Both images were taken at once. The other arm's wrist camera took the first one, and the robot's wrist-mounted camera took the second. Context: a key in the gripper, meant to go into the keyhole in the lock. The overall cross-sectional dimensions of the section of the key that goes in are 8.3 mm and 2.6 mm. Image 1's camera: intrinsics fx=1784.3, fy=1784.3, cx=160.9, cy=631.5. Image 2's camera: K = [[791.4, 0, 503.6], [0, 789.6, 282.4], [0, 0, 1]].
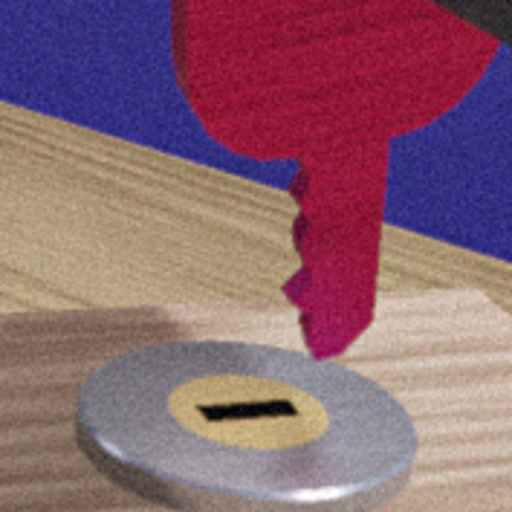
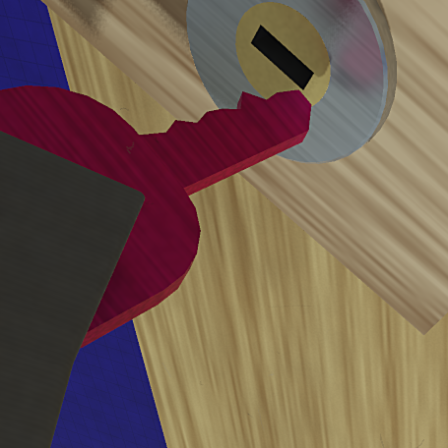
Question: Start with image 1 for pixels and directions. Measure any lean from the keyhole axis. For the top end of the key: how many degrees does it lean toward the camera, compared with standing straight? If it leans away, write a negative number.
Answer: +14.7°
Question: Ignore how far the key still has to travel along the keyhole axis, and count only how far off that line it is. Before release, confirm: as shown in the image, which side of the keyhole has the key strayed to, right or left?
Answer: Right
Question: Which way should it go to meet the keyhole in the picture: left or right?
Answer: Left
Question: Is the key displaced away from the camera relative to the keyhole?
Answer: Yes
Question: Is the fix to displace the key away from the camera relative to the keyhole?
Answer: No
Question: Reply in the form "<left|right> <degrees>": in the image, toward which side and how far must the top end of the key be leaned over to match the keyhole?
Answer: right 4.7
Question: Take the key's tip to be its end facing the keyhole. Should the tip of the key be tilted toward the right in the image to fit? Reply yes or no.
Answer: no
